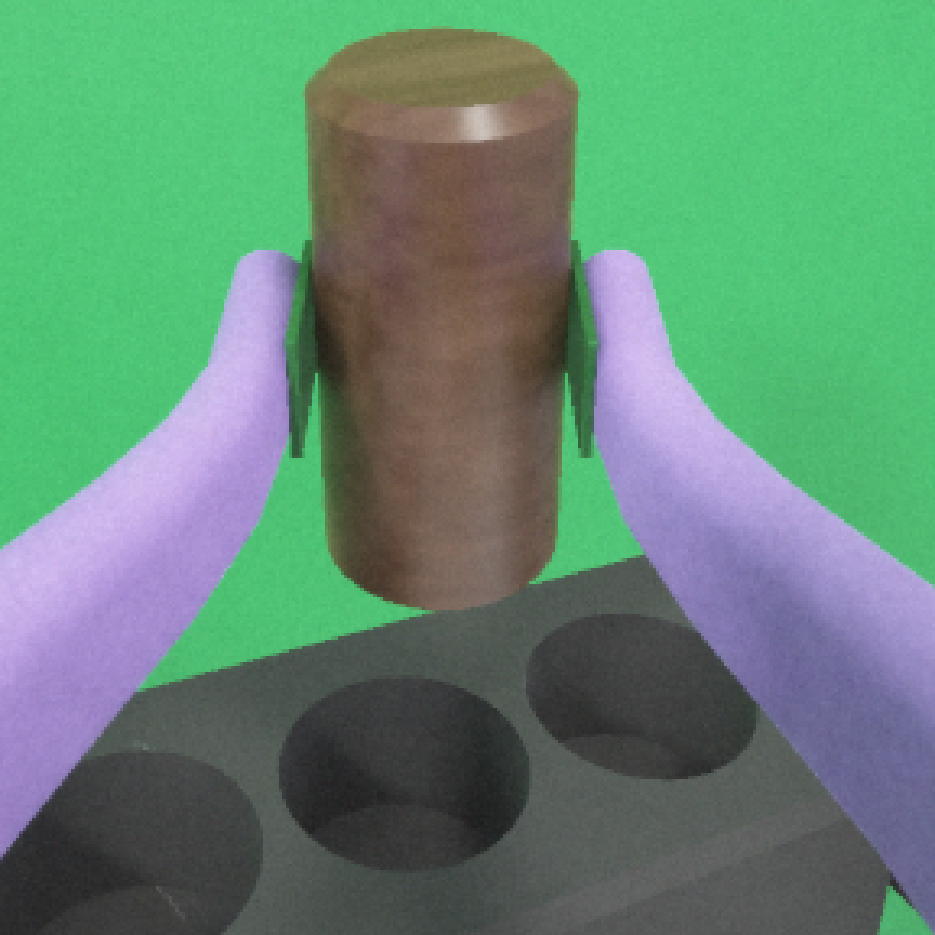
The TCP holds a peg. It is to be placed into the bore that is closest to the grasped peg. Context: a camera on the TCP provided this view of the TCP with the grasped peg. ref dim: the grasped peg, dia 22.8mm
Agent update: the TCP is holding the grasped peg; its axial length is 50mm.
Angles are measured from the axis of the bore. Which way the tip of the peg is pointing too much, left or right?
It points too much to the right.
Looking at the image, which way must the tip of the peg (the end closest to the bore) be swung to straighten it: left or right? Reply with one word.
left
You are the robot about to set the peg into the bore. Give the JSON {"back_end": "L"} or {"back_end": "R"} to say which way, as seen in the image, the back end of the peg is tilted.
{"back_end": "L"}
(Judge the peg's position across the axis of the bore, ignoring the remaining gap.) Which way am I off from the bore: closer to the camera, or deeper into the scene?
Deeper into the scene.
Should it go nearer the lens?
Yes
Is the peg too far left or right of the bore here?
right
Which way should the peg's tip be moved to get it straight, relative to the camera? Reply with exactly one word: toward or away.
toward
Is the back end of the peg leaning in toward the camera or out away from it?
toward
